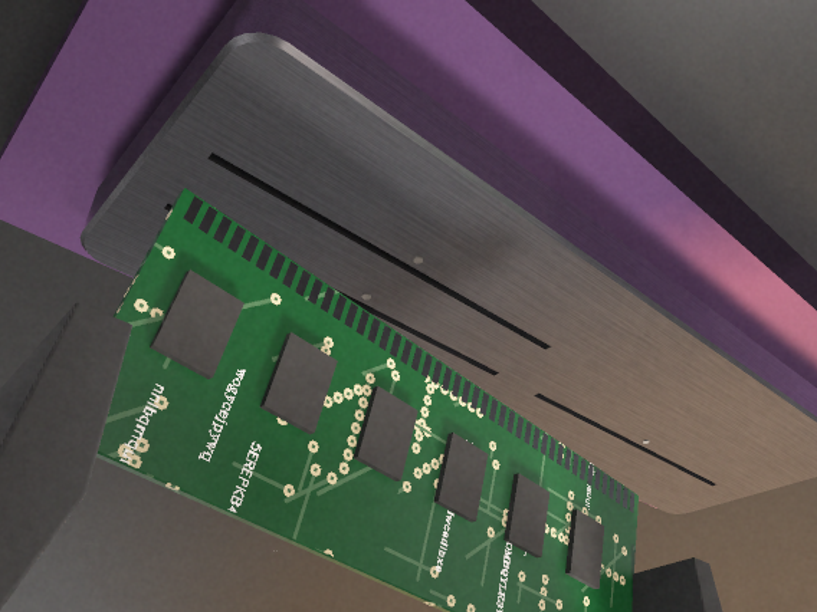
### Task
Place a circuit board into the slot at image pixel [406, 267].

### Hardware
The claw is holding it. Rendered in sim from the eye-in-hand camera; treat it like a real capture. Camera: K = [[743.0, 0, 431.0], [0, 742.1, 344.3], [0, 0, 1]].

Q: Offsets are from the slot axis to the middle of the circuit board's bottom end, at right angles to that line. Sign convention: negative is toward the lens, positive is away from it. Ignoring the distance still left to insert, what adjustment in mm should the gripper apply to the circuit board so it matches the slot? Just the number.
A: 29.0

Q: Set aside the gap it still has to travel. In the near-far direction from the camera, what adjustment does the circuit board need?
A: Move it farther from the camera.

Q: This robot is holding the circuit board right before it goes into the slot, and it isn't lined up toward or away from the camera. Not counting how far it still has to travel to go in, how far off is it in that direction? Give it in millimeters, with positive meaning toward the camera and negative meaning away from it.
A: +29.0 mm

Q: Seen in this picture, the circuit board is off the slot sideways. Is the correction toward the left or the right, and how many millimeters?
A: Toward the left, 9.0 mm

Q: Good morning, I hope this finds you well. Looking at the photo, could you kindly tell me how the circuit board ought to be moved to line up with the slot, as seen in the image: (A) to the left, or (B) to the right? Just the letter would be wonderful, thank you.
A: A

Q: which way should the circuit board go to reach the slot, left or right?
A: left

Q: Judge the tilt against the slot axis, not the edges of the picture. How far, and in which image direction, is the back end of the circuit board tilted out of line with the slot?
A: 11° to the left
